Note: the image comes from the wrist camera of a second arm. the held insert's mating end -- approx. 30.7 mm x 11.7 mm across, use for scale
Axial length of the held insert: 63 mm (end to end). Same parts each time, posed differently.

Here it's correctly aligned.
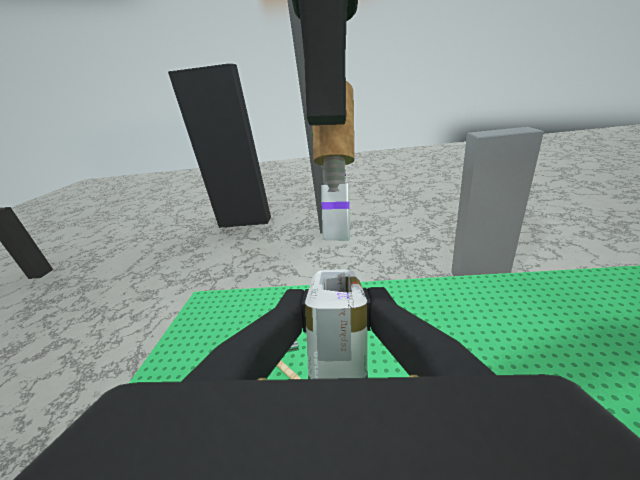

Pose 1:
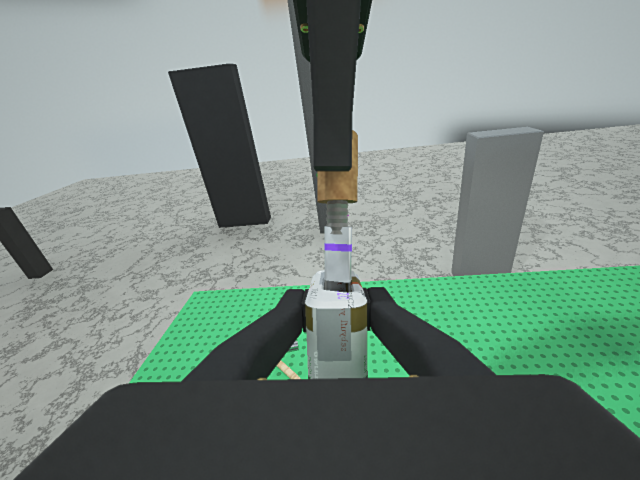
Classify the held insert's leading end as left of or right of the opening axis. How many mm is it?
0.0 mm

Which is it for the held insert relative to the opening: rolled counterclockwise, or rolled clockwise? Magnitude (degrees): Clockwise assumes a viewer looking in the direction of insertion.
1° counterclockwise
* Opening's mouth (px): [337, 282]
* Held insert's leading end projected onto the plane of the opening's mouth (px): [337, 282]

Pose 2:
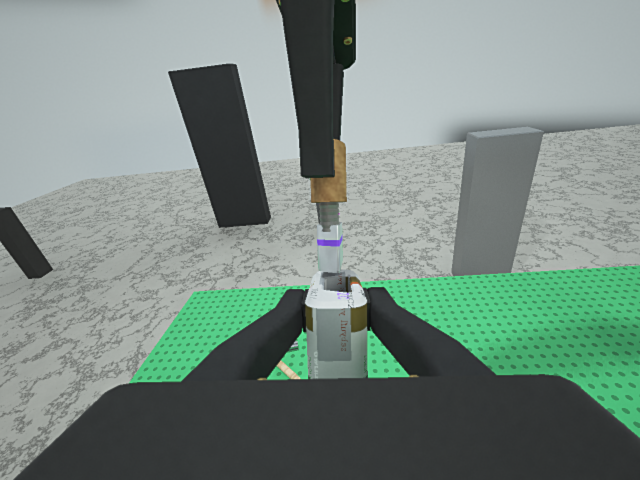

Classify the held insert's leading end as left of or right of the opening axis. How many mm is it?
2.9 mm left

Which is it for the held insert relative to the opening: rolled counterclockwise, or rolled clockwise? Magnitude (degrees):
4° clockwise
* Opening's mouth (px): [337, 282]
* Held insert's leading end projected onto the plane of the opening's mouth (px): [331, 273]

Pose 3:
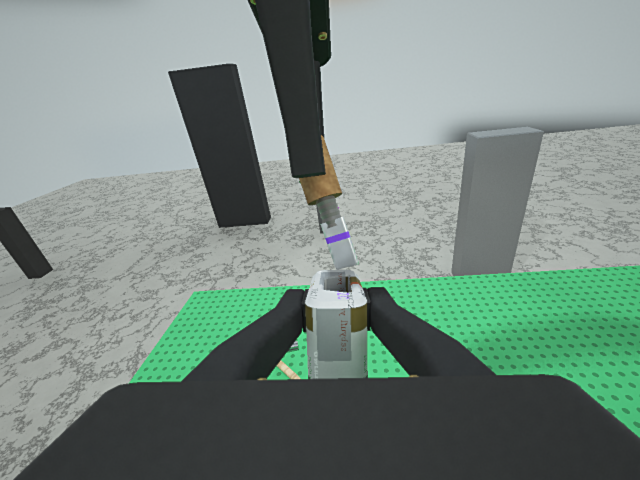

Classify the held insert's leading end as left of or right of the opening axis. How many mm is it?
5.0 mm right

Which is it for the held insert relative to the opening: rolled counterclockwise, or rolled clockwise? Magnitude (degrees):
1° clockwise
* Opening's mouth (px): [337, 282]
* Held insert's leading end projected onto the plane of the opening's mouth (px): [347, 275]

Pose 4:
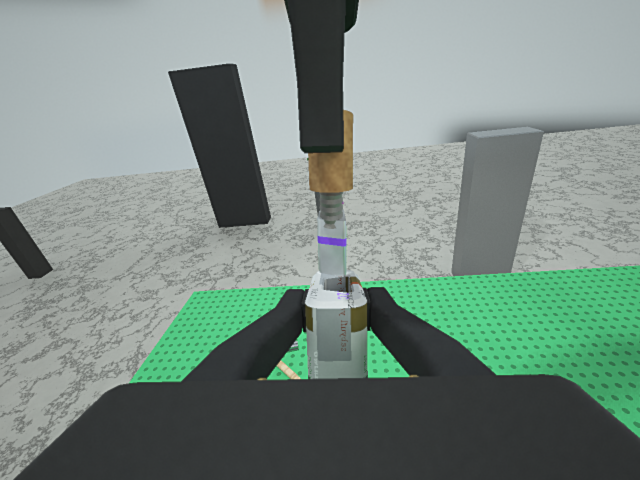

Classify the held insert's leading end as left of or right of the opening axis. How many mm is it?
2.1 mm left

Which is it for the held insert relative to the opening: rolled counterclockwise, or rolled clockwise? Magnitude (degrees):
0°
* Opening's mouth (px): [337, 282]
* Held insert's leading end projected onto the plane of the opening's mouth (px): [332, 284]

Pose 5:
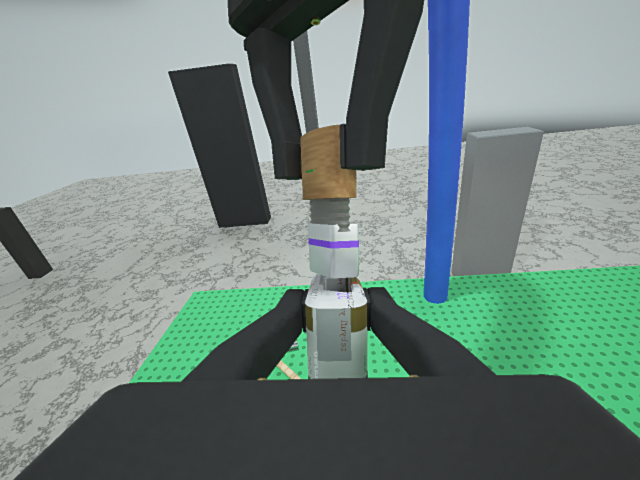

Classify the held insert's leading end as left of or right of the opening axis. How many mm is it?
3.2 mm left

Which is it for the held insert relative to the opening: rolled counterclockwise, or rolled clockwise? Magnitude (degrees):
34° counterclockwise
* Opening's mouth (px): [337, 282]
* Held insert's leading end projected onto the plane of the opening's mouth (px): [330, 282]
